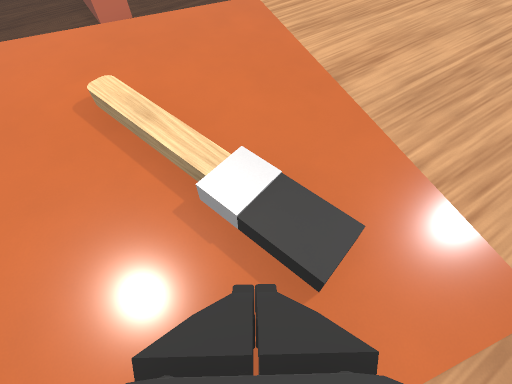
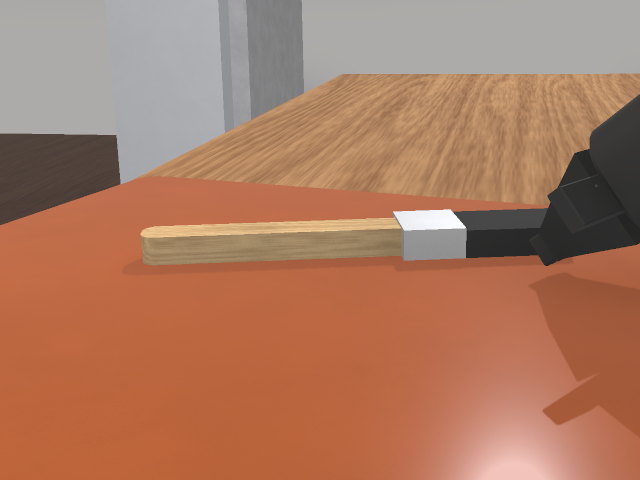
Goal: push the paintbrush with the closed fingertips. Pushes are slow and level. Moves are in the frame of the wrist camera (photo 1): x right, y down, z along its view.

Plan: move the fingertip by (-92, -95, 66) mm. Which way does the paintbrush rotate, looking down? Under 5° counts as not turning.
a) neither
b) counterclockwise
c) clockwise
a

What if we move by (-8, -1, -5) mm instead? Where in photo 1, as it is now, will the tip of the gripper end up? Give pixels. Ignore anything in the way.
(231, 300)
